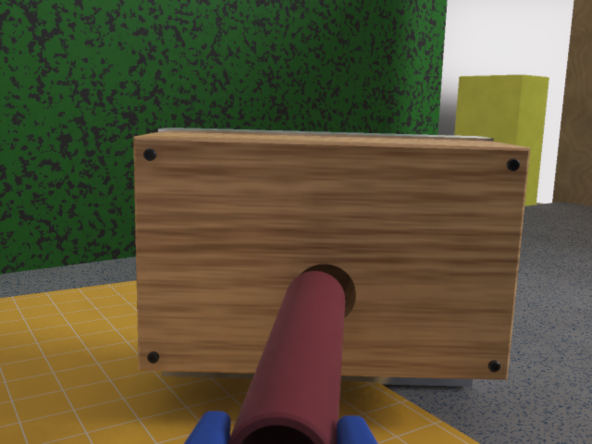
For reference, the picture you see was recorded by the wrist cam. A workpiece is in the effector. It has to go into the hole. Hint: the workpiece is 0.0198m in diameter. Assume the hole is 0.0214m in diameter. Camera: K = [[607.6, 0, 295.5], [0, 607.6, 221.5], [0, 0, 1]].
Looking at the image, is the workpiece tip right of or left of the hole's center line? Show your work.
Tip at [315, 300], hole at [323, 295]
Gap along the axis ≈ 2.5 mm
Pushed straight in, it lands at [314, 297]
Its miss has a component of 9.2 px left
Scale that way ≈ 3.0 px/mm
Offset = 9.2 / 3.0 = 3.1 mm
Answer: left

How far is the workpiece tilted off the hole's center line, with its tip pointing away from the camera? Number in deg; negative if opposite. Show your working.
If it were straight, the workpiece would be seen about 18° from end-on
It's seen about 18° from end-on
Its rear end leans 18 - 18 = 0°
Answer: 0

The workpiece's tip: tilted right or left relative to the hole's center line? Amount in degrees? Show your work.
Tip at [315, 300]
50 mm back along its center line: [301, 361]
If it were straight, that would be at [321, 362]
The difference has a component of 19.4 px left
At about 4.02 px/mm, that's 19.4 / 4.02 = 4.8 mm
Its rear end leans asin(4.8 / 50) = 6° that way, so its tip points right
Answer: right, 6 degrees

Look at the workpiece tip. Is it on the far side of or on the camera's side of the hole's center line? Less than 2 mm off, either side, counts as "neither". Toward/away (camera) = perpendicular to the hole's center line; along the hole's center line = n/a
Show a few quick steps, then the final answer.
Tip at [315, 300], hole at [323, 295]
Gap along the axis ≈ 2.5 mm
Pushed straight in, it lands at [314, 297]
Its miss has a component of 1.5 px away from the camera
Scale that way ≈ 2.88 px/mm
Offset = 1.5 / 2.88 = 0.5 mm
Answer: neither
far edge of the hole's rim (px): [327, 325]
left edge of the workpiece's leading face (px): [285, 302]
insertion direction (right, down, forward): [0.00, -0.19, 0.98]
